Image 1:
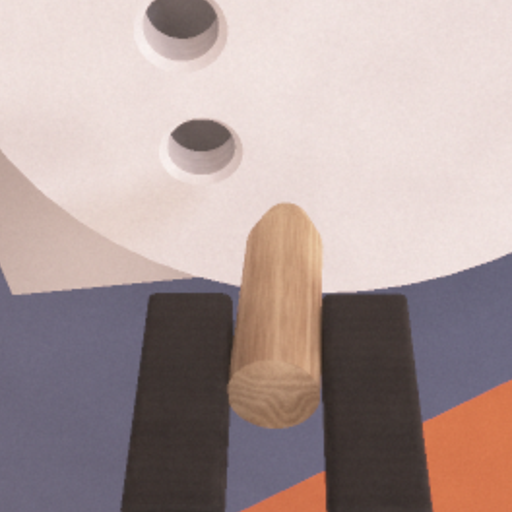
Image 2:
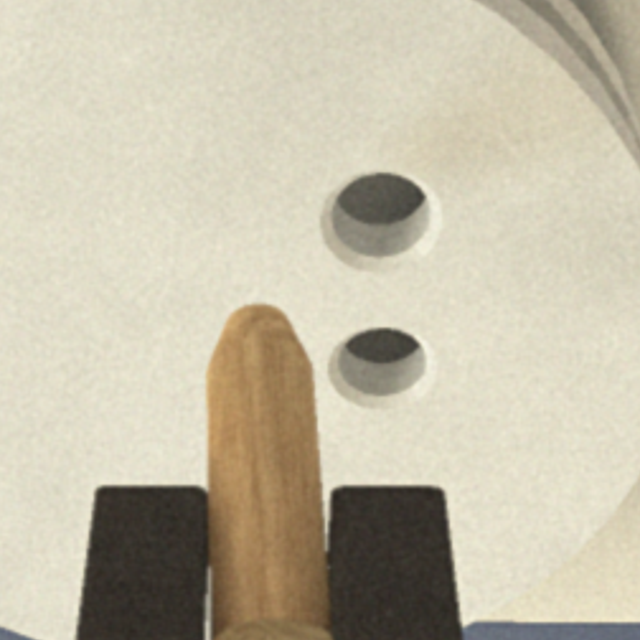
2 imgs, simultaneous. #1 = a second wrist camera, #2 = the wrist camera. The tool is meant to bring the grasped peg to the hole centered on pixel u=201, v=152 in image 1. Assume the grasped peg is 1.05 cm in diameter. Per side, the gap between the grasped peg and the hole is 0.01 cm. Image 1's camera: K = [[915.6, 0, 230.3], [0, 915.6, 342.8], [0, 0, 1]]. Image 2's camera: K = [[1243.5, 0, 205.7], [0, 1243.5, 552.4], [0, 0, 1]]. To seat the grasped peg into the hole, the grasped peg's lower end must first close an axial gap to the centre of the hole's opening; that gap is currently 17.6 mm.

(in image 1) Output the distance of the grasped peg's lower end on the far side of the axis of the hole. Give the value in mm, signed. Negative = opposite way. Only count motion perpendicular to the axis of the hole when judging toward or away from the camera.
-0.3

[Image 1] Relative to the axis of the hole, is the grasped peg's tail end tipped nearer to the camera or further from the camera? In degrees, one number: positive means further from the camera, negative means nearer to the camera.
-9.1

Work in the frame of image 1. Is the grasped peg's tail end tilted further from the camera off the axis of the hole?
No

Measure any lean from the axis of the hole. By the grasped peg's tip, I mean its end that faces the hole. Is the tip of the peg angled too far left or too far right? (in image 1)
Too far right

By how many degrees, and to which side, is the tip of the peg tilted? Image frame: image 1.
5.7° to the right

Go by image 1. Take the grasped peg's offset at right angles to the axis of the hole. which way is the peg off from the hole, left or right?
right
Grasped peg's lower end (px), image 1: (286, 222)
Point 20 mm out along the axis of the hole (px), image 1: (201, 239)
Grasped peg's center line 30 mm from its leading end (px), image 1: (276, 359)
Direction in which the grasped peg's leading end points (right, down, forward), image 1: [0.09, -0.64, 0.77]
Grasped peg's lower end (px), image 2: (257, 325)
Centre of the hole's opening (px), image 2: (380, 222)
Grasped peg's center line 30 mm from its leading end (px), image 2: (269, 585)
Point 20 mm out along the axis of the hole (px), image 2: (379, 342)
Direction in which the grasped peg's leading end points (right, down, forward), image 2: [-0.01, -0.85, 0.53]
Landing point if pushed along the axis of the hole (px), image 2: (268, 223)
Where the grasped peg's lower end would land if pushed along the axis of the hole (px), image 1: (279, 146)

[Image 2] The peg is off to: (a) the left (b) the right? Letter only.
a

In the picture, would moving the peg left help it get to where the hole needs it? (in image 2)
No
